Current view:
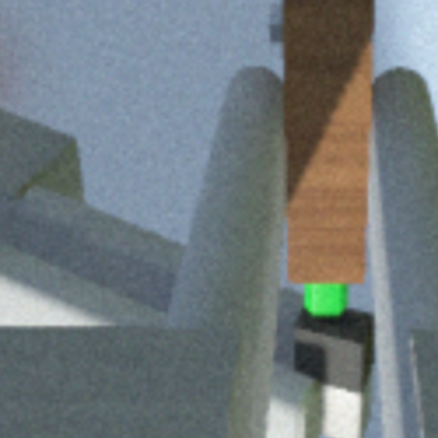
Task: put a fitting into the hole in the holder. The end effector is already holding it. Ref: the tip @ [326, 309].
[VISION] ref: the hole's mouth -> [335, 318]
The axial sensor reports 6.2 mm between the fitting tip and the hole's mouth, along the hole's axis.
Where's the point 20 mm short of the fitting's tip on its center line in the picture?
[327, 201]
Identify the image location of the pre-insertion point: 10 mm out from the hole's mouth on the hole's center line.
[335, 269]
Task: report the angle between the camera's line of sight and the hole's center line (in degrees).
43 deg
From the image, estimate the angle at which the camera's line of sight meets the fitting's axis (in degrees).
44 deg
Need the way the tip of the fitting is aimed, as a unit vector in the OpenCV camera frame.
[-0.01, 0.78, 0.63]
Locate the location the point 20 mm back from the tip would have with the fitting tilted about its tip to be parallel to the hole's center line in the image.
[327, 201]
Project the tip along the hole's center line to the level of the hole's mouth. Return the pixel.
[326, 339]
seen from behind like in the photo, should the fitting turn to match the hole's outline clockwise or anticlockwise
clockwise
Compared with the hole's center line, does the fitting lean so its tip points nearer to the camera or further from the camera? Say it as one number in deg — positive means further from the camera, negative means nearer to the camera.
0
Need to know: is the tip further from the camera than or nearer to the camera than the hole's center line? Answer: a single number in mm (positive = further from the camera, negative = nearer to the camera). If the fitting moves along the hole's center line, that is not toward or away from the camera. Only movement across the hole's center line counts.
-4.0
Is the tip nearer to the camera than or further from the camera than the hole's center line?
Nearer
